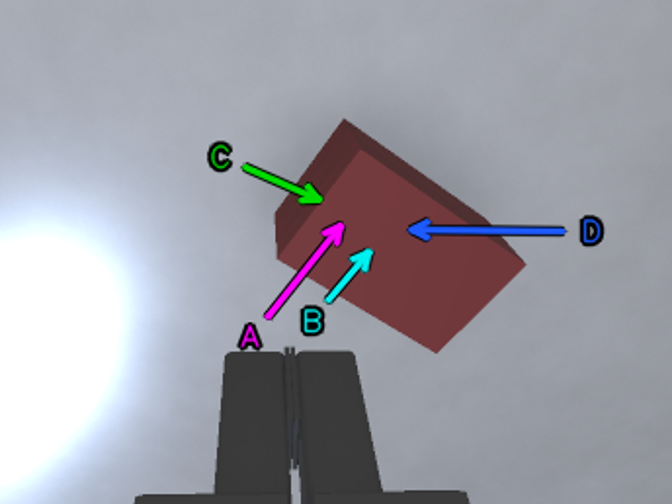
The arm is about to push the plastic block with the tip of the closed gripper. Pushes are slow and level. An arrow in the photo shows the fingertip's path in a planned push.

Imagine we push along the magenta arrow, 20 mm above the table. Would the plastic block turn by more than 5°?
Yes
